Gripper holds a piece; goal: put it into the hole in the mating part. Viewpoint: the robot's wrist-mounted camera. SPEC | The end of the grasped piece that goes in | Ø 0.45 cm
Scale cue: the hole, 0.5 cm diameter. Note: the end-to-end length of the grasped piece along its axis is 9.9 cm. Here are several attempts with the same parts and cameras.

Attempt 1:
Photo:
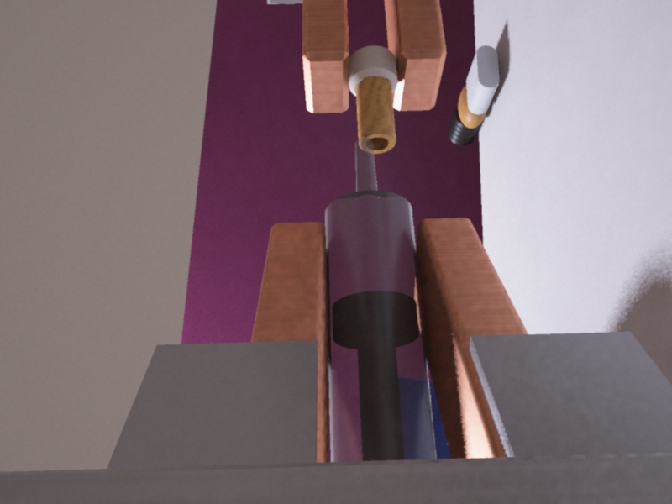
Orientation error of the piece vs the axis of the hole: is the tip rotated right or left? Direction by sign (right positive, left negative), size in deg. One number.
0
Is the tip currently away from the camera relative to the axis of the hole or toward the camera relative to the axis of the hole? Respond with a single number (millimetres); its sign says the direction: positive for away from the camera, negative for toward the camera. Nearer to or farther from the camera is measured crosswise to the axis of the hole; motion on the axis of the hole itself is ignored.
-1.8
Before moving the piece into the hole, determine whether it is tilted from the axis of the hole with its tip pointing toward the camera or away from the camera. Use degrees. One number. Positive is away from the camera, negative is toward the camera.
1
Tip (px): (363, 143)
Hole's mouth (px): (377, 143)

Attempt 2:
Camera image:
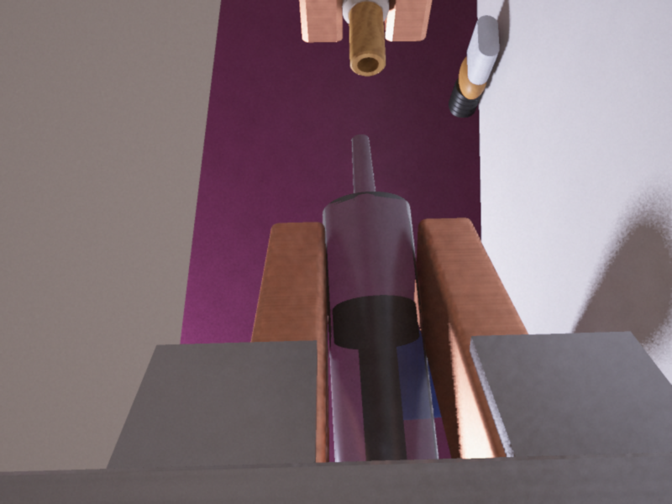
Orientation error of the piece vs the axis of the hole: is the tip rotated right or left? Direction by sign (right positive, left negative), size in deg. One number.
-2
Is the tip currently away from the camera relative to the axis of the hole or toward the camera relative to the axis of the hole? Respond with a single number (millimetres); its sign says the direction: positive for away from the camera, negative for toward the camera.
-0.8
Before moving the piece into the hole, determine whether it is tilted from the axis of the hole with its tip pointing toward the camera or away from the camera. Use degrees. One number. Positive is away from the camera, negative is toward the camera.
-2
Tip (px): (360, 139)
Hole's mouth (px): (368, 65)

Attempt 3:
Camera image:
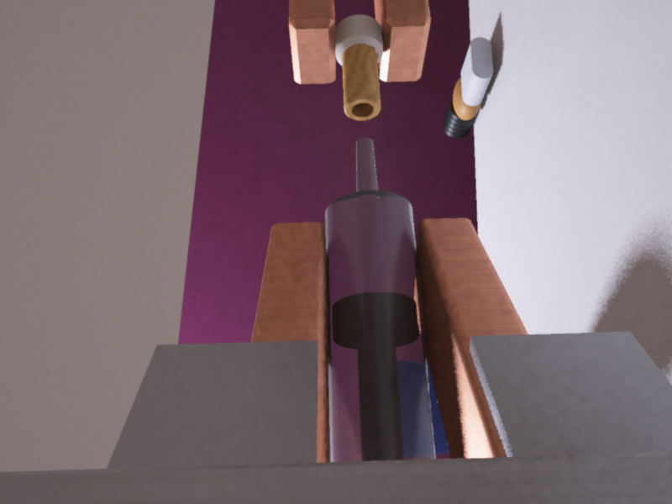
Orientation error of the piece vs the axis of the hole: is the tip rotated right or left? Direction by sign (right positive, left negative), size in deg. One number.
0
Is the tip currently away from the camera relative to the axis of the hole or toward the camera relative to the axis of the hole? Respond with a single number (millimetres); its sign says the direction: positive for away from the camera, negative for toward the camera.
0.0
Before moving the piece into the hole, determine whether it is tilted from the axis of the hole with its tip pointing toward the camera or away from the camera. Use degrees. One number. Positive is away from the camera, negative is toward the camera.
0
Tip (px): (364, 142)
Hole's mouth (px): (362, 110)

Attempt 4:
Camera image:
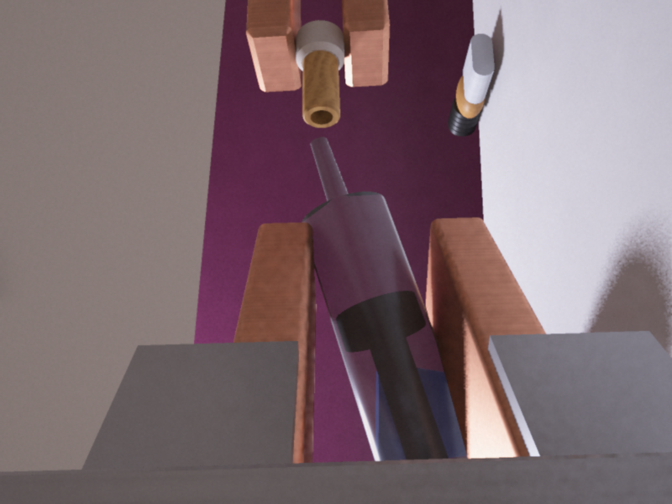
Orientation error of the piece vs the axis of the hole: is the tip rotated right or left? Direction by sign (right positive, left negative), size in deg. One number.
-16
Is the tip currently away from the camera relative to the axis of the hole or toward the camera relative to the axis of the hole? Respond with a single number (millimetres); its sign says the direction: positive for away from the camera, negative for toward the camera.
-1.4
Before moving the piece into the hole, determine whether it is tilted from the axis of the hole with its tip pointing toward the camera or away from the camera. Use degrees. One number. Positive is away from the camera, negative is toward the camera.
-5
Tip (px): (318, 142)
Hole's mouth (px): (321, 117)

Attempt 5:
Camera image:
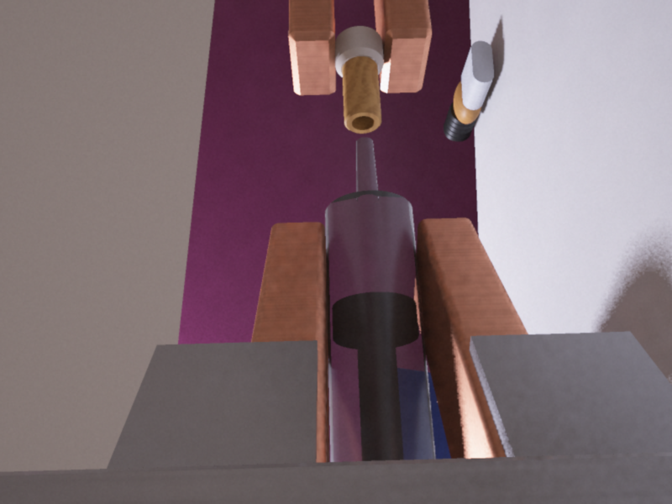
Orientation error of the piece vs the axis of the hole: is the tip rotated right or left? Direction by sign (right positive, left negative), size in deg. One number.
0
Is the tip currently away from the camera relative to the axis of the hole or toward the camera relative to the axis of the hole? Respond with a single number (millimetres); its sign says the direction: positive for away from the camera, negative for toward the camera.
0.0
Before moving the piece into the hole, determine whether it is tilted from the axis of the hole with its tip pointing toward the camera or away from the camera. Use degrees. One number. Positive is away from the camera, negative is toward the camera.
0
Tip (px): (364, 142)
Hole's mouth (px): (363, 123)

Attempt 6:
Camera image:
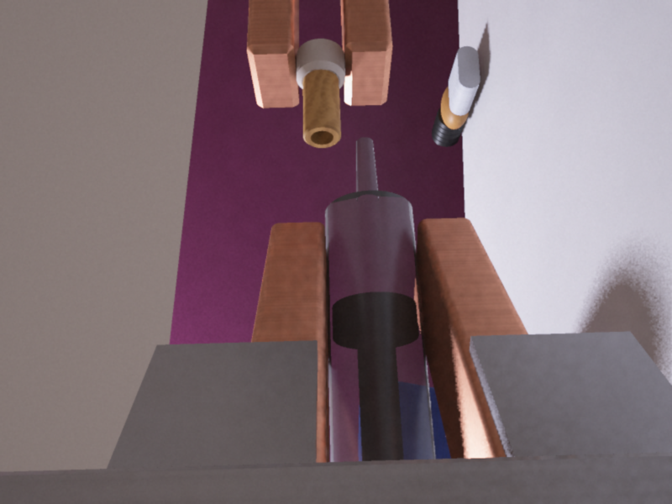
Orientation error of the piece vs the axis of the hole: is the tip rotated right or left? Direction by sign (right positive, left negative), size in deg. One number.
0
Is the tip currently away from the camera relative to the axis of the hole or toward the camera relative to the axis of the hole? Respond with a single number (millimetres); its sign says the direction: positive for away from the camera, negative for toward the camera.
0.7
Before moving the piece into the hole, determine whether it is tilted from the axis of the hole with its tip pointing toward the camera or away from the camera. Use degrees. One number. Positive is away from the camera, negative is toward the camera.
0
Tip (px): (364, 142)
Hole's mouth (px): (322, 137)

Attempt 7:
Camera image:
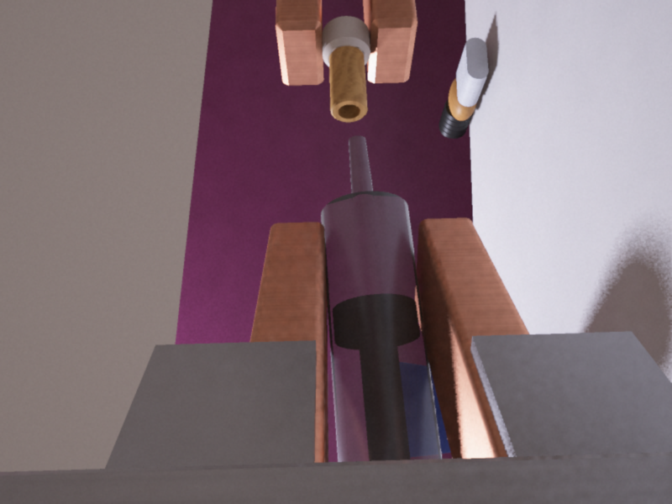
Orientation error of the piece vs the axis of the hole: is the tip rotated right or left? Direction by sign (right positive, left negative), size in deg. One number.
-2
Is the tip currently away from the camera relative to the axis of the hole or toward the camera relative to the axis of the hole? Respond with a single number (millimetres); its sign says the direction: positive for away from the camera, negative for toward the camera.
-0.9
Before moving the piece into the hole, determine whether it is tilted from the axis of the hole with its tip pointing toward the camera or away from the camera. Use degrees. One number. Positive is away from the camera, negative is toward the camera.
-2
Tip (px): (357, 140)
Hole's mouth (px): (349, 111)

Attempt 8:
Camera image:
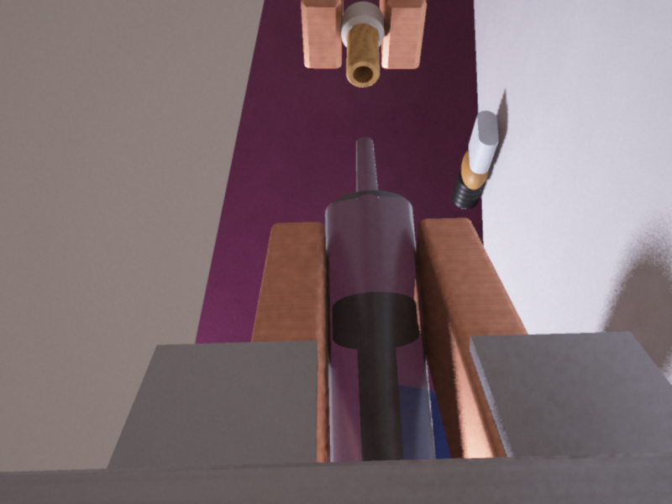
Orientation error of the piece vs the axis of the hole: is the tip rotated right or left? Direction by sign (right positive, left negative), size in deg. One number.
-2
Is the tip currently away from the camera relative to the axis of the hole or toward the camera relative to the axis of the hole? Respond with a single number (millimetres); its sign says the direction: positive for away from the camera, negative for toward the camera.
-1.9
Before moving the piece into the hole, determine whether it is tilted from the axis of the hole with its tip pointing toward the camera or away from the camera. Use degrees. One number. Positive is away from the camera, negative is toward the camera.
-11
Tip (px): (364, 142)
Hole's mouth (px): (363, 74)
